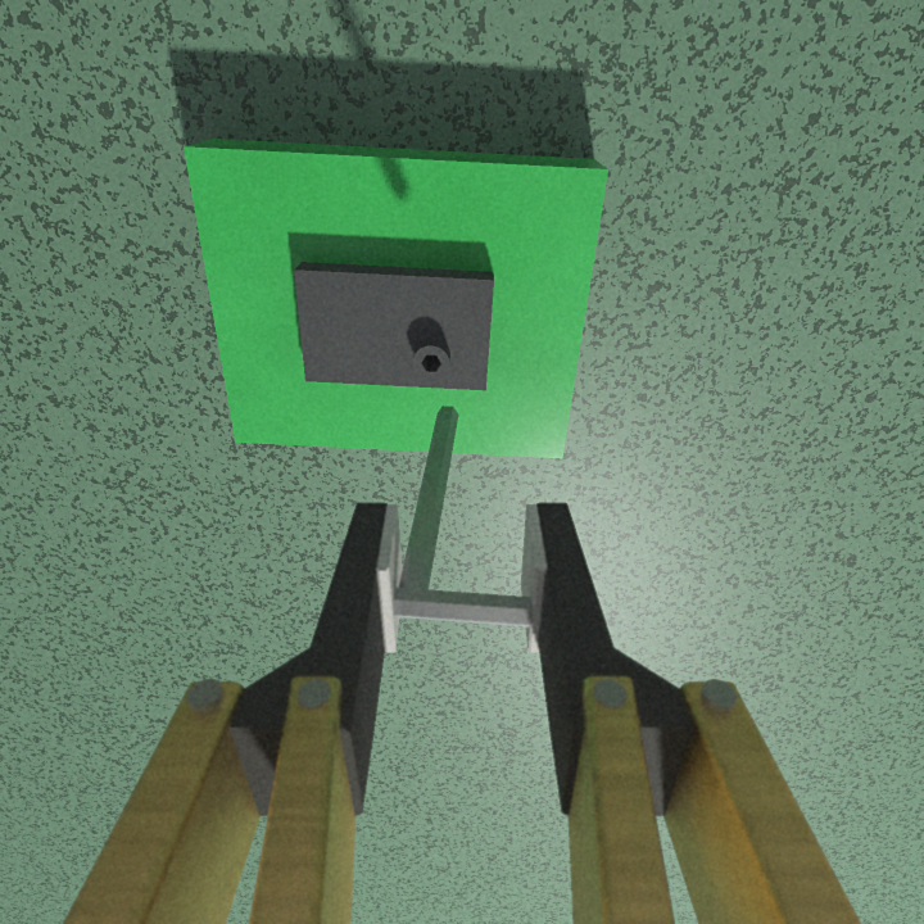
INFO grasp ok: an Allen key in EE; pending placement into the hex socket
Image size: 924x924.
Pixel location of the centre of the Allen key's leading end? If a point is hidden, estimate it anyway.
(448, 413)
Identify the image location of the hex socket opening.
(431, 363)
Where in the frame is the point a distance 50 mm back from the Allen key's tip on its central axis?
(422, 542)
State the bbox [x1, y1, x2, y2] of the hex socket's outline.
[421, 355, 440, 371]
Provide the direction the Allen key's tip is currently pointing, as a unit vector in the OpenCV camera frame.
[0.09, -0.62, 0.78]
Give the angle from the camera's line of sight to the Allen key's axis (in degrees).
35°
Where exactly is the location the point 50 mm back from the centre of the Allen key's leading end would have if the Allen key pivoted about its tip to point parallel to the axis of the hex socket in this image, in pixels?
(439, 524)
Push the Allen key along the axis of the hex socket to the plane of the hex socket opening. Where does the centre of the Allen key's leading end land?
(452, 364)
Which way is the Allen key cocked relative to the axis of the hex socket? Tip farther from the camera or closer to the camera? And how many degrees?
Closer, 7°
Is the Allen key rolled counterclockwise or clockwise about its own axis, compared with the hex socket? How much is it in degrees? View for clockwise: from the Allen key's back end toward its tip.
Counterclockwise, 3°
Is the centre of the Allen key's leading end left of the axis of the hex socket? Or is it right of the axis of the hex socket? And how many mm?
Right, 7 mm
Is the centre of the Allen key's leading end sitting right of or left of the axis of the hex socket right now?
Right
